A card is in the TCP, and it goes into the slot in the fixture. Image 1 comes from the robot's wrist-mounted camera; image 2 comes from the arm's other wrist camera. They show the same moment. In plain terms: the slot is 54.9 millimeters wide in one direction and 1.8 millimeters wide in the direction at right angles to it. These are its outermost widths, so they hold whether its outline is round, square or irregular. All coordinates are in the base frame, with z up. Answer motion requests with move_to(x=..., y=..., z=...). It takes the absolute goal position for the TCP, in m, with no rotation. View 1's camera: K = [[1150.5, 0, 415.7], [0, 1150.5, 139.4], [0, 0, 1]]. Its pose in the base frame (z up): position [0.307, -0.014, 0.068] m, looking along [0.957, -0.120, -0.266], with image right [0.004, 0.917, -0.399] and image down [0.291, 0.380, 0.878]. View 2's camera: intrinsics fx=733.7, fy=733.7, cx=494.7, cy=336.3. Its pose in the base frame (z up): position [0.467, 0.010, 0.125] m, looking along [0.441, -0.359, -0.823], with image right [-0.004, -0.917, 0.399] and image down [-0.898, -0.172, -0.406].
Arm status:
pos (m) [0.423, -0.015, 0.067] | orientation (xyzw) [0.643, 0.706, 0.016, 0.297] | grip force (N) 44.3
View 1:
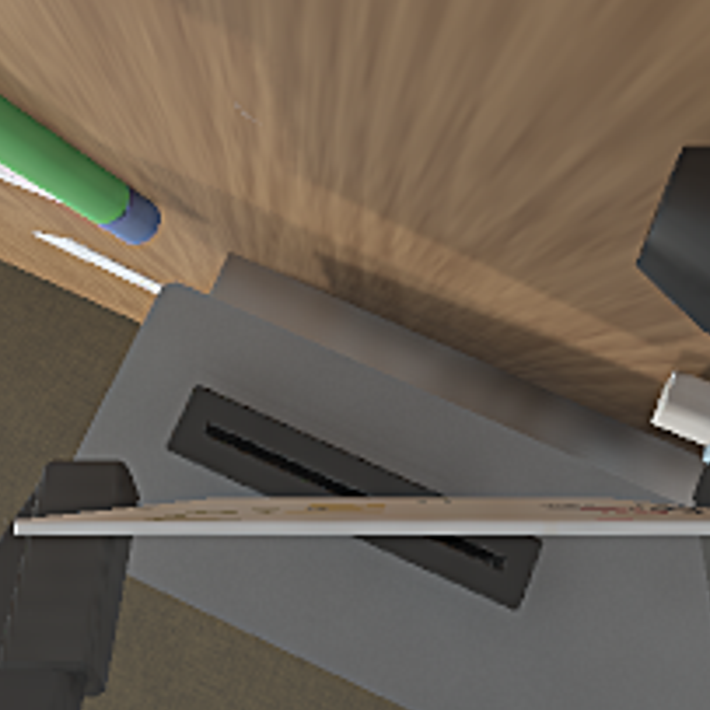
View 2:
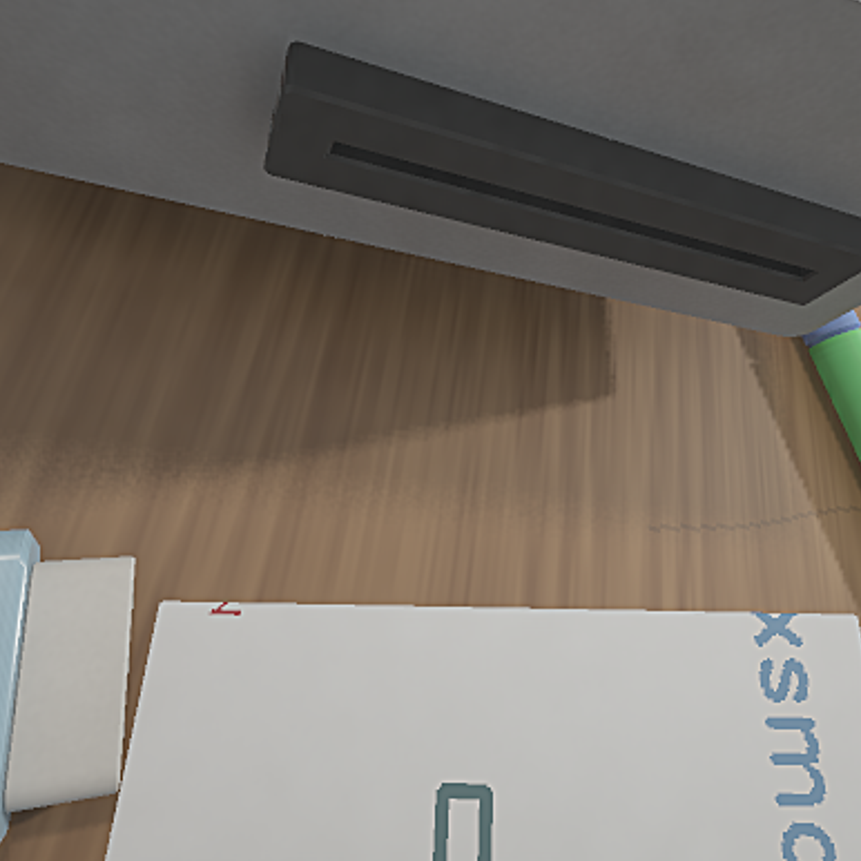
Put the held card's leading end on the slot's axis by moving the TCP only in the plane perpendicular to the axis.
move_to(x=0.423, y=-0.024, z=0.070)
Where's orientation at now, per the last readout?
[0.643, 0.706, 0.016, 0.297]
